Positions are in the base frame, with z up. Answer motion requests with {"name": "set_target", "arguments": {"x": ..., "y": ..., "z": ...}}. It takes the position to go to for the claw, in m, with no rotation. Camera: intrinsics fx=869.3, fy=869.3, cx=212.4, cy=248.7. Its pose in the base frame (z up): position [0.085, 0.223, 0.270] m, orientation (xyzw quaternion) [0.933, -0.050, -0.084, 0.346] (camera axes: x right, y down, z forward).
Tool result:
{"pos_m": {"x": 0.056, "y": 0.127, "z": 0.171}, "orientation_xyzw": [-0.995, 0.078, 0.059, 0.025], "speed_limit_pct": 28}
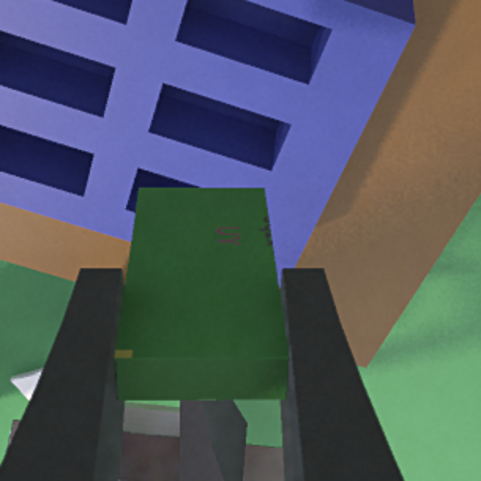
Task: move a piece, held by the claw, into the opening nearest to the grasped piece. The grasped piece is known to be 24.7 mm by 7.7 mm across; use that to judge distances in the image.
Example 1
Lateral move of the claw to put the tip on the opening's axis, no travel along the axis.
{"name": "set_target", "arguments": {"x": 0.054, "y": 0.120, "z": 0.171}}
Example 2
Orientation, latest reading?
[-0.995, 0.078, 0.059, 0.025]
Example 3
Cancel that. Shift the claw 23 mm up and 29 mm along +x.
{"name": "set_target", "arguments": {"x": 0.085, "y": 0.127, "z": 0.194}}
